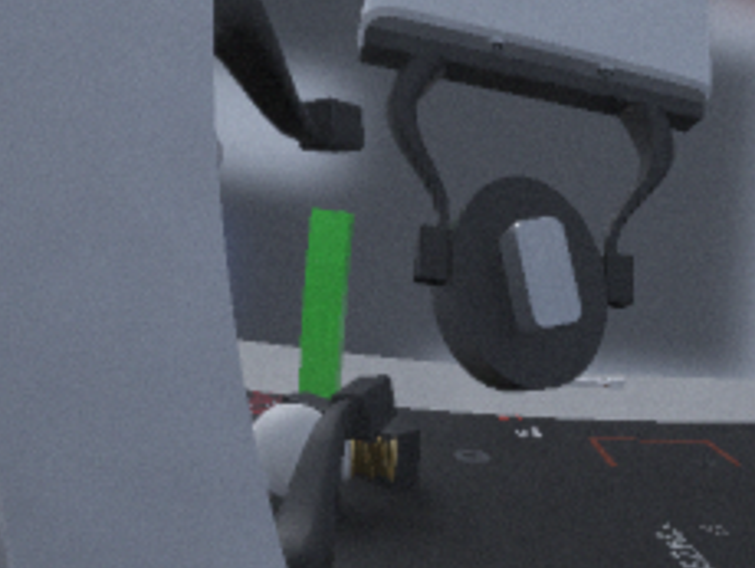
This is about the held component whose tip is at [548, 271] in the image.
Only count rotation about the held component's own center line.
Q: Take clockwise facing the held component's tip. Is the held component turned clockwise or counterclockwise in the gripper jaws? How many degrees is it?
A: 17° counterclockwise
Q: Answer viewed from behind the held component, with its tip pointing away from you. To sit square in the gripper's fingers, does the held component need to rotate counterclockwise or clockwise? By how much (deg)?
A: 17° counterclockwise
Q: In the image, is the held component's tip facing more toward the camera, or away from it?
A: toward
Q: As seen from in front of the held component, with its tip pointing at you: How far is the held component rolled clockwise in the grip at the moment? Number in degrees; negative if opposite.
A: -17
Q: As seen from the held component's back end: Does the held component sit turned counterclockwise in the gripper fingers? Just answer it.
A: no
